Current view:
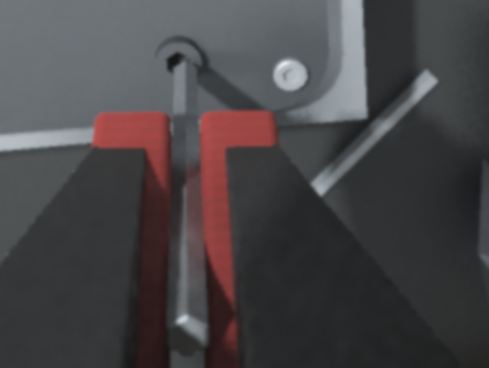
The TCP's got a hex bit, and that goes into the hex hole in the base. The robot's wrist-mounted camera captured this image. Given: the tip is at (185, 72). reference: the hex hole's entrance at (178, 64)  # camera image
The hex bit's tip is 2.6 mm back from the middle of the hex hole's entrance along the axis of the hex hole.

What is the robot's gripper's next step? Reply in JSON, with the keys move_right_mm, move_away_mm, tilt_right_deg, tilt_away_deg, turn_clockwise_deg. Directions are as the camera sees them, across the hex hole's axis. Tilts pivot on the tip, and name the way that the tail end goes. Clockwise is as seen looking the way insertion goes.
{"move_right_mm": -0.9, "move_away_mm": -0.1, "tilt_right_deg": 0, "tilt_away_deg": 7, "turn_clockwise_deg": -5}
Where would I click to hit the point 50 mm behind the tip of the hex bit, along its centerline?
(186, 279)
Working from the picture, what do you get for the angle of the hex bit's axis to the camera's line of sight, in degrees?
18.2 degrees
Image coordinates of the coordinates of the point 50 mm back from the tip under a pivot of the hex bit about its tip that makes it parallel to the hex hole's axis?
(189, 349)
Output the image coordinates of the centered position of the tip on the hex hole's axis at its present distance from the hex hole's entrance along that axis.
(178, 72)
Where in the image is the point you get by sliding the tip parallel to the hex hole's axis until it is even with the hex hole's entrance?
(185, 64)
